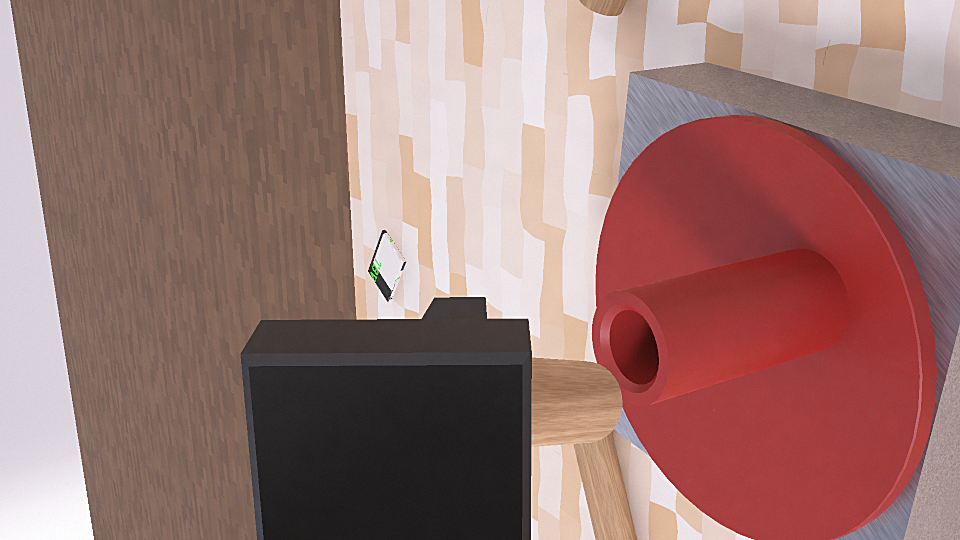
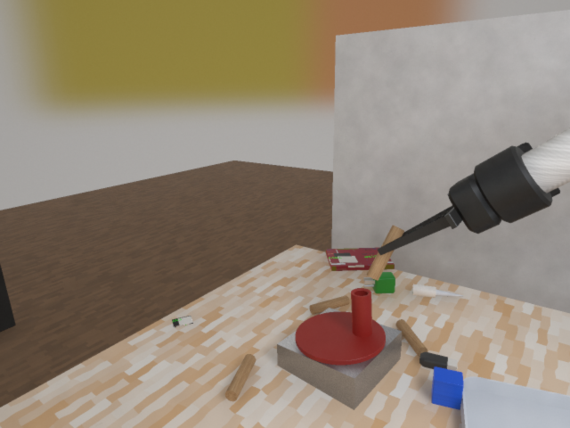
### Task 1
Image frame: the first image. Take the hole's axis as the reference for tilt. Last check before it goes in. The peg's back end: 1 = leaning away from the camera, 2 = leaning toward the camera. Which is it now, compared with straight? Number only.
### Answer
2
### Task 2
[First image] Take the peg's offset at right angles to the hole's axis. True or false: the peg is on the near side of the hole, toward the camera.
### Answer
True
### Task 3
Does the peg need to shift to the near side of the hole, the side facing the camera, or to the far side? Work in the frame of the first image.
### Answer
far
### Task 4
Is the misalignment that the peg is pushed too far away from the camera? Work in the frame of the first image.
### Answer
No
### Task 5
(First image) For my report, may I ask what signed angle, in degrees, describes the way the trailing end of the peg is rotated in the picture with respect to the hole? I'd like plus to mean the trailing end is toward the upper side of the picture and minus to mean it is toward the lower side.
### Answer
+8°
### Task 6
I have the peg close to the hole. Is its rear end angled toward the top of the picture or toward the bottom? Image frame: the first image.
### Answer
Top
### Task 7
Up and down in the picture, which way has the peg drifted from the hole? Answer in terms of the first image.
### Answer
Down
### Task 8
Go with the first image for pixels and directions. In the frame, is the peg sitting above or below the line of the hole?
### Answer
Below
